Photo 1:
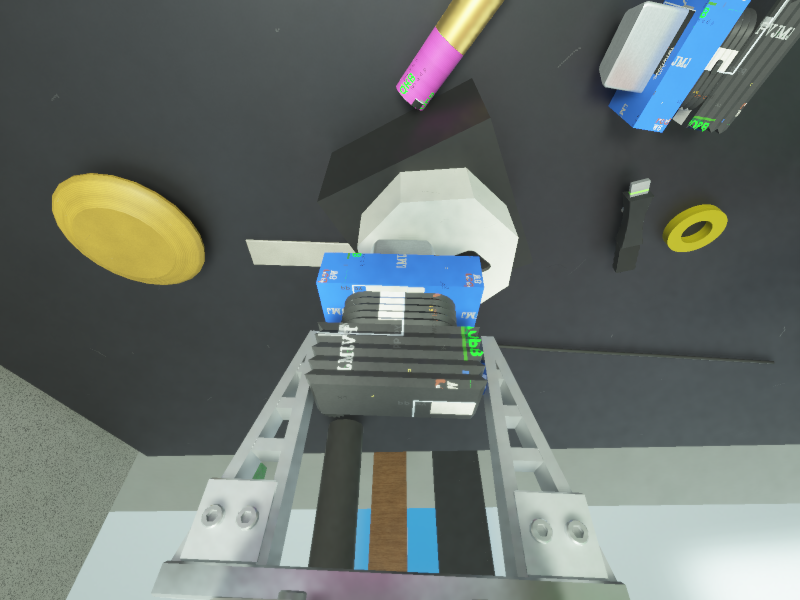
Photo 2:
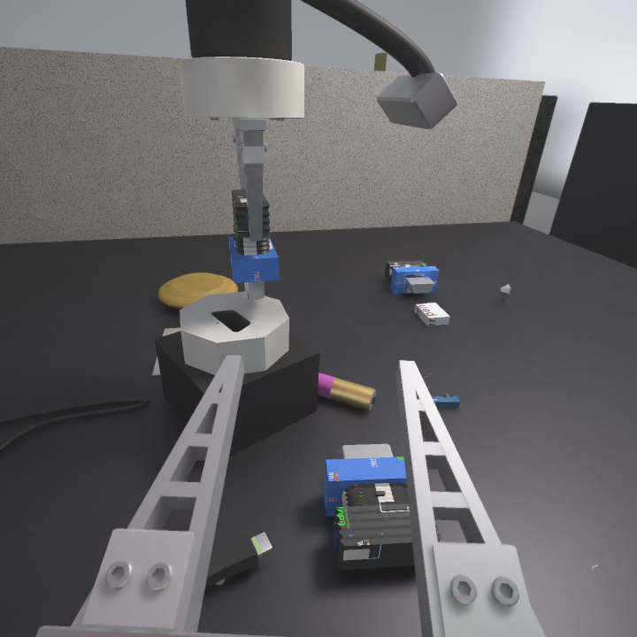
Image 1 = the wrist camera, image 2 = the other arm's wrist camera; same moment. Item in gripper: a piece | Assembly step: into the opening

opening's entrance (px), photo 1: [452, 269]
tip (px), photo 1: [402, 251]
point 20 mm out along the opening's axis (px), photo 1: [456, 298]
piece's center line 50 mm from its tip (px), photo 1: [398, 343]
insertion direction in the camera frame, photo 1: [0.00, -0.73, 0.68]
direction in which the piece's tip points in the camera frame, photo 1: [0.04, -0.74, 0.67]
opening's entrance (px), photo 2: [232, 319]
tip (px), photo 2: [254, 292]
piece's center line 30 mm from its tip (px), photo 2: [252, 254]
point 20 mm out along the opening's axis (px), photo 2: [230, 293]
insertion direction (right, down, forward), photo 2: [-0.04, 0.88, 0.47]
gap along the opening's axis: 8.1 mm
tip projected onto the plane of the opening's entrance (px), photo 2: [254, 302]
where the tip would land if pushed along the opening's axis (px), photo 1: [402, 239]

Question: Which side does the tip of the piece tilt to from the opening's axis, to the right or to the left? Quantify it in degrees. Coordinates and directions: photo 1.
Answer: right, 2 degrees

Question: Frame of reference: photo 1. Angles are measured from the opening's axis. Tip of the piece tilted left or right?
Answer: Right

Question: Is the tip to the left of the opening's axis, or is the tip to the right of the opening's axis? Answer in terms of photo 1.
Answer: left

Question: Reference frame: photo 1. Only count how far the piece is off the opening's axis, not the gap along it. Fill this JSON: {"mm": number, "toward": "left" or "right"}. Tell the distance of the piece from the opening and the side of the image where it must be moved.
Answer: {"mm": 22.4, "toward": "right"}

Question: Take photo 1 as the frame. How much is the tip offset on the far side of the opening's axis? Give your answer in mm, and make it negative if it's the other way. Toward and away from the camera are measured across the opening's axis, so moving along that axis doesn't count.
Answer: -21.3

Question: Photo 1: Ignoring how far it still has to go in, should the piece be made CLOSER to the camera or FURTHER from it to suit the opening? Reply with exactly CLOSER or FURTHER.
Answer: FURTHER

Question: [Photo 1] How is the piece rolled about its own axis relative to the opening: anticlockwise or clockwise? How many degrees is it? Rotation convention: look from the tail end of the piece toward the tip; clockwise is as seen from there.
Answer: clockwise, 27 degrees

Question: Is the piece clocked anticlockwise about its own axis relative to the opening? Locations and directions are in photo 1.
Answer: no

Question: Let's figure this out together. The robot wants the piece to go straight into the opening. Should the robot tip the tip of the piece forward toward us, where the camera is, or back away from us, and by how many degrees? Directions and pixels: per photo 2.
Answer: Back away from us, 2 degrees.

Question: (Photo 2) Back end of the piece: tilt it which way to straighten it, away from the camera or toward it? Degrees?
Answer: Toward the camera, 2°
